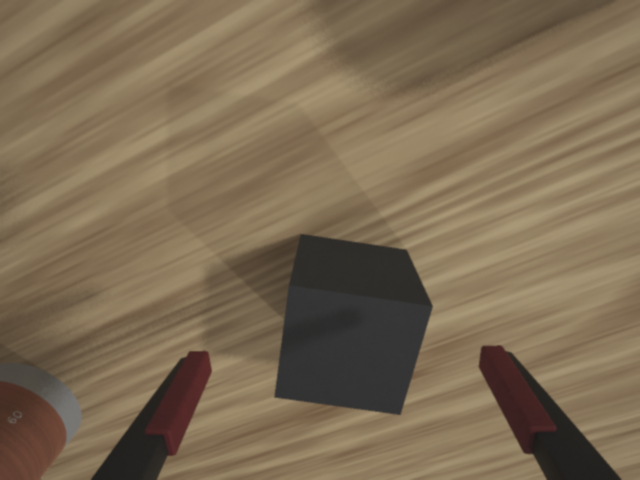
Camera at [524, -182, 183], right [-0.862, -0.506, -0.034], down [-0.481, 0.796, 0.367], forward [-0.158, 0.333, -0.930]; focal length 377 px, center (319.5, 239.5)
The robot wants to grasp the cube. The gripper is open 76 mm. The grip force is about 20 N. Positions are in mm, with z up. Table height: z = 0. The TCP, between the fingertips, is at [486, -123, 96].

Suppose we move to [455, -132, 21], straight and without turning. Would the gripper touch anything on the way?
Yes.

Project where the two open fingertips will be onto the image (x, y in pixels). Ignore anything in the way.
[323, 271] and [485, 266]
